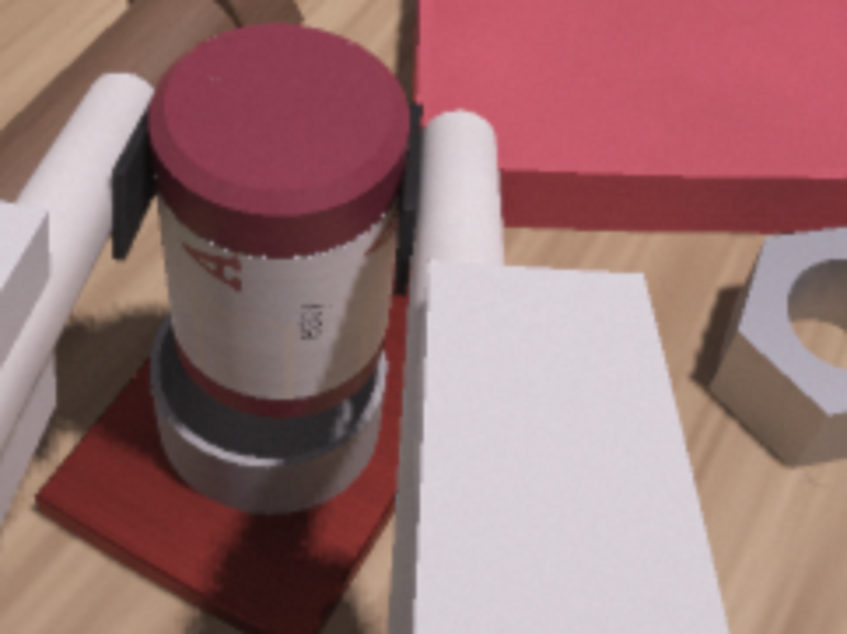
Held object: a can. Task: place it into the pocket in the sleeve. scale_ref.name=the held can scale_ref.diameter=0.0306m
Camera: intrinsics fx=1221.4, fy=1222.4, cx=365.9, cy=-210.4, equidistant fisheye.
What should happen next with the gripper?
Move the can 2 mm to the left and 2 mm further from the camera. Then guide it straight in.
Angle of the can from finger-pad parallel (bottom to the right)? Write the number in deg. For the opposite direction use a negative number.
0
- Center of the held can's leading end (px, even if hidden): (279, 334)
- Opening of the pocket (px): (267, 363)
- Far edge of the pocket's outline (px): (267, 276)
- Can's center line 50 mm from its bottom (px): (278, 107)
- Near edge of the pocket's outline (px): (268, 458)
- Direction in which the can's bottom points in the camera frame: [-0.05, 0.84, 0.53]
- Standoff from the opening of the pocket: 13 mm
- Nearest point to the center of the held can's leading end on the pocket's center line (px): (267, 321)
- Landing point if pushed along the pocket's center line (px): (280, 376)
